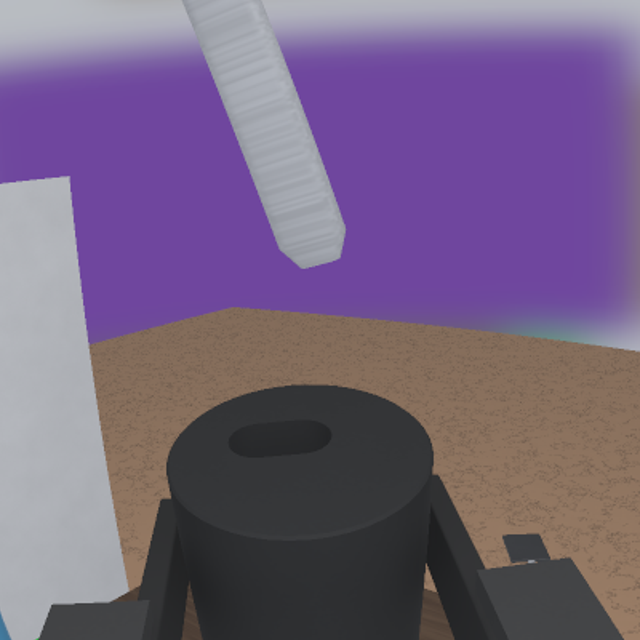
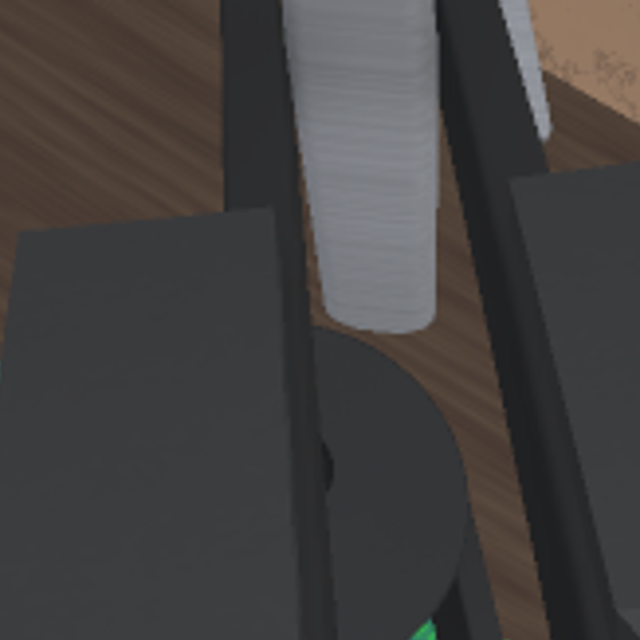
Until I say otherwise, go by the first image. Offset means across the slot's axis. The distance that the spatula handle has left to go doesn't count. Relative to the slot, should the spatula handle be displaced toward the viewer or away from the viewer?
Toward the viewer
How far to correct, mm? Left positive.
8.5 mm
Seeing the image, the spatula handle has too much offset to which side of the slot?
The right
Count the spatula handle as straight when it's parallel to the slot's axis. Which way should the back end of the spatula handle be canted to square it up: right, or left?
It should be canted right.
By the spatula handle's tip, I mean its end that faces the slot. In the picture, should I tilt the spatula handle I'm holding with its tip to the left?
Yes
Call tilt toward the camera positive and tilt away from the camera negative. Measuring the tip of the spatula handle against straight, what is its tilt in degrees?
+5.4°
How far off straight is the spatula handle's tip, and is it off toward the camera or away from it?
5.4°, toward the camera
